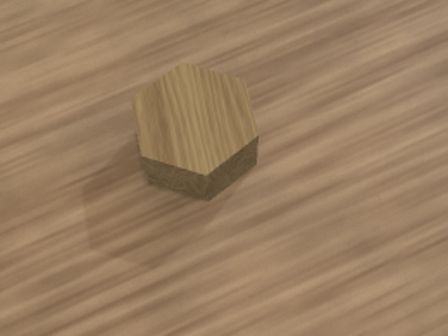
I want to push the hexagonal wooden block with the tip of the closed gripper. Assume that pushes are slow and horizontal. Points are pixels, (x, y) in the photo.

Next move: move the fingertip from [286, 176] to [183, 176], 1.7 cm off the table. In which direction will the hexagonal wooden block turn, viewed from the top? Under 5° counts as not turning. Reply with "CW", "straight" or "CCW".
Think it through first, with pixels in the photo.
In the photo, it goes mostly left.
The center of mass is at [195, 132]. Projected to the push's height, it's at [194, 126].
The push's line passes below the center of mass.
Pushing left, below the center of mass, turns it clockwise.
Answer: CW
